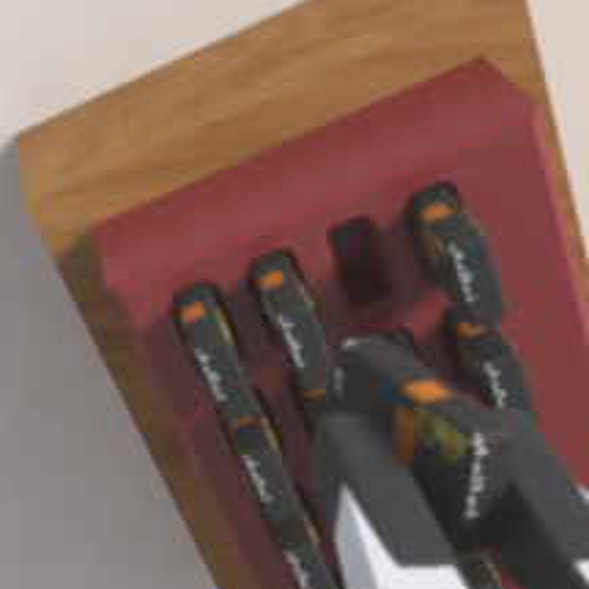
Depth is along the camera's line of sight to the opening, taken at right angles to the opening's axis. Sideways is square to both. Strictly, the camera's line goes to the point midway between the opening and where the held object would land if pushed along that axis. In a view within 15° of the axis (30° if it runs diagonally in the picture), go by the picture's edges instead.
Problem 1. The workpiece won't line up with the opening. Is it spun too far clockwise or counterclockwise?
It's spun 24° too far clockwise.
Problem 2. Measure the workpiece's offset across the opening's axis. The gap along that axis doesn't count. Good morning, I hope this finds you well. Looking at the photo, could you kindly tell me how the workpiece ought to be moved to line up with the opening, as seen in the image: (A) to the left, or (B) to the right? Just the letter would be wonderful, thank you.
B
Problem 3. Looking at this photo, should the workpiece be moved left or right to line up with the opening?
It should be moved right.
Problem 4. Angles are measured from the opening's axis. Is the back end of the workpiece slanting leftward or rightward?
It slants rightward.
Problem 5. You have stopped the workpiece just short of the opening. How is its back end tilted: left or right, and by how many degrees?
Right, 16°
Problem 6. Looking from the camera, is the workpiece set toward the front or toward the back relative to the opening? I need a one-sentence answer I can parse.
It is set toward the front.
